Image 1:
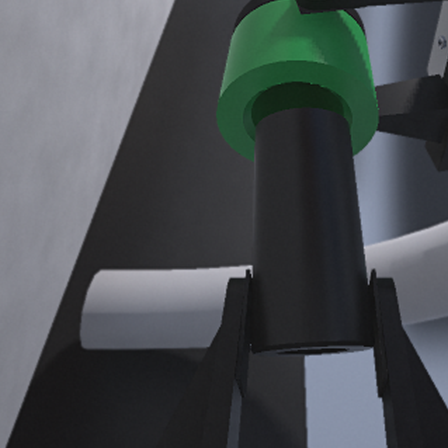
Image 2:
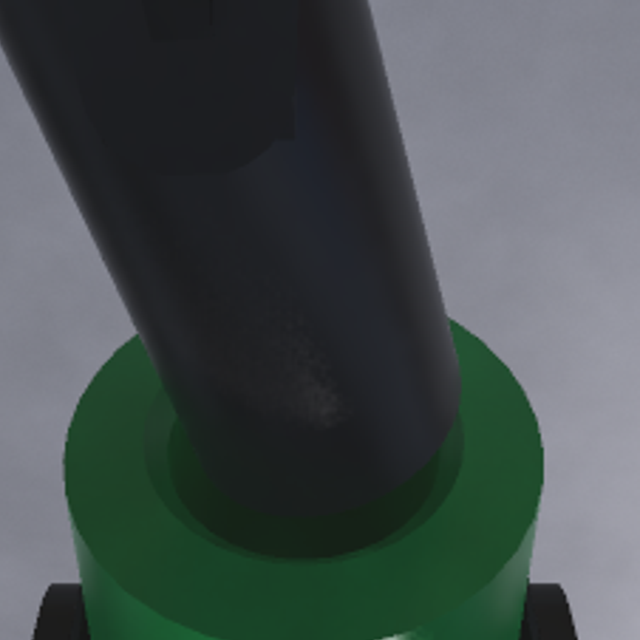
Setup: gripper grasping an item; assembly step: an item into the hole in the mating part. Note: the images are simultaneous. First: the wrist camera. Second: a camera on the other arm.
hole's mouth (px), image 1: (297, 121)
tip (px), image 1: (302, 130)
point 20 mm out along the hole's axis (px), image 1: (296, 187)
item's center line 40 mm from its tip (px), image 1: (311, 312)
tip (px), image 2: (324, 395)
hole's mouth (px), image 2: (303, 424)
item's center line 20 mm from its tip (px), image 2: (260, 216)
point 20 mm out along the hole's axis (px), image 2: (302, 243)
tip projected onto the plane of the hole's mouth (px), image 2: (324, 435)
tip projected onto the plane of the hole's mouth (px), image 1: (302, 116)
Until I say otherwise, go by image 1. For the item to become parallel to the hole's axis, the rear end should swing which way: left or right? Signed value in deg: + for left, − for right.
3
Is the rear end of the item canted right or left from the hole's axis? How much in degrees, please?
right, 3 degrees
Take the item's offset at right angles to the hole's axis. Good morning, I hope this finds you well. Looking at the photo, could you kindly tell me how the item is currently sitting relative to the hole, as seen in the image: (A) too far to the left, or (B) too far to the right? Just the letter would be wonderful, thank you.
B
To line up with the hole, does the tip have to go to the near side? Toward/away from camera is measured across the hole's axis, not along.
no
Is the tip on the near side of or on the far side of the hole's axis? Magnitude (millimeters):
near side, 1.9 mm
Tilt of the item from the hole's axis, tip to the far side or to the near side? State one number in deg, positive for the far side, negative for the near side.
-15
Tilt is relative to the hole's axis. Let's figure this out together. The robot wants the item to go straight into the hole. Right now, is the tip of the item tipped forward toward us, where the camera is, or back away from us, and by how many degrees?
Forward toward us, 15 degrees.
